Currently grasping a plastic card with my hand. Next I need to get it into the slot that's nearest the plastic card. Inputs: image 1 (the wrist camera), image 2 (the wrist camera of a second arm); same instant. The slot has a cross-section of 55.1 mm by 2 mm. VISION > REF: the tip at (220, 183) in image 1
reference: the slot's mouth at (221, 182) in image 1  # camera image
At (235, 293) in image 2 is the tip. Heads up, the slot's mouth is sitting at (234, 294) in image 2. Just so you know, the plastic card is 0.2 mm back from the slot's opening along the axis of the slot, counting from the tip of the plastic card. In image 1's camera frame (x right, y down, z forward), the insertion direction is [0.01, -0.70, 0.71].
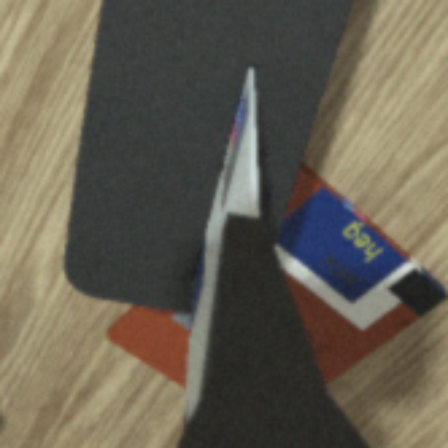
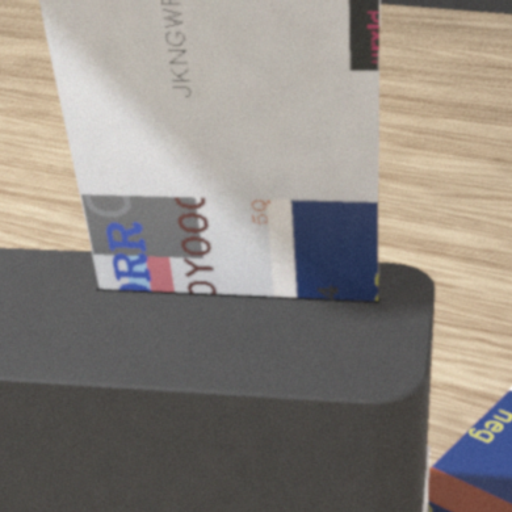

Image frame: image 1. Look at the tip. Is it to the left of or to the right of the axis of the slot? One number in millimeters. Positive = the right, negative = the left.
-0.2
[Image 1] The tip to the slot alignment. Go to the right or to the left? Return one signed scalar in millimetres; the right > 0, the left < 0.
0.2
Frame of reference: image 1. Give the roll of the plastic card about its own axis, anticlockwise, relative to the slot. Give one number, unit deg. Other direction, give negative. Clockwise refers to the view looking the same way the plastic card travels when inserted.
0
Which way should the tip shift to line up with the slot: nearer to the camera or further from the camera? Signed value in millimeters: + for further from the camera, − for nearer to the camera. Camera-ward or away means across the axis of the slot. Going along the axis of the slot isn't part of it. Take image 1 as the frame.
-0.1
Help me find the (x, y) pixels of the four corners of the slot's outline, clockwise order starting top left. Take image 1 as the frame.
(247, 65), (257, 67), (200, 282), (191, 280)
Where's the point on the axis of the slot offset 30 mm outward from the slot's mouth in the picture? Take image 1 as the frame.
(220, 265)
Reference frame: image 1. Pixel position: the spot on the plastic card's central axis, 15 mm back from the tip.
(219, 221)
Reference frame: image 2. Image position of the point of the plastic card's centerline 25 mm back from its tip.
(222, 170)
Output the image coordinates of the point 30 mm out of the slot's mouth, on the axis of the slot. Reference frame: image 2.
(219, 142)
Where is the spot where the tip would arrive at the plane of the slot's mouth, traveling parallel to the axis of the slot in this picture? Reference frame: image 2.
(235, 294)
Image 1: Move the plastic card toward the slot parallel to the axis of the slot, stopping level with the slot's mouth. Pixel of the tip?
(220, 182)
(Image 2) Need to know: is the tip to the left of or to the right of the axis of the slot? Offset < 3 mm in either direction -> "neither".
neither
